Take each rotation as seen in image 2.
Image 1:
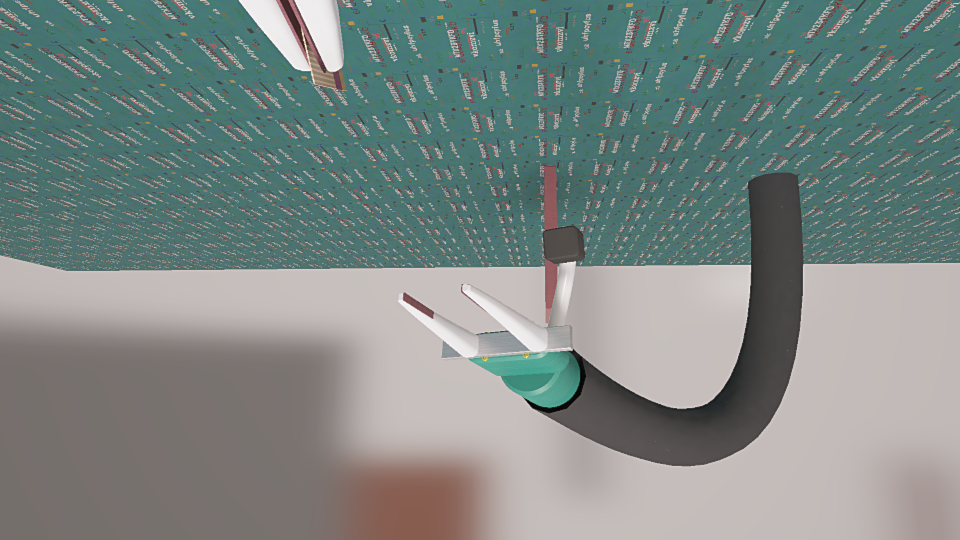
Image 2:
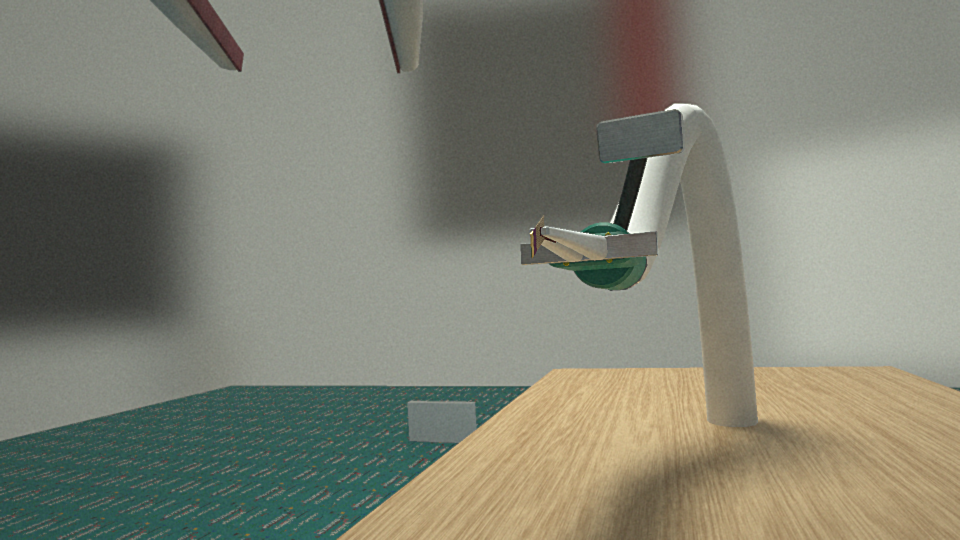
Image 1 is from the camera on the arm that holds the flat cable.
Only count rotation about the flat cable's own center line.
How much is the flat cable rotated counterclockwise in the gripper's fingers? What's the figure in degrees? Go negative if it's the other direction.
-10
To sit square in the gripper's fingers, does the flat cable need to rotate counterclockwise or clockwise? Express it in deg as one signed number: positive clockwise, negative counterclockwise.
-10
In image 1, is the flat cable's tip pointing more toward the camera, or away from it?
Away
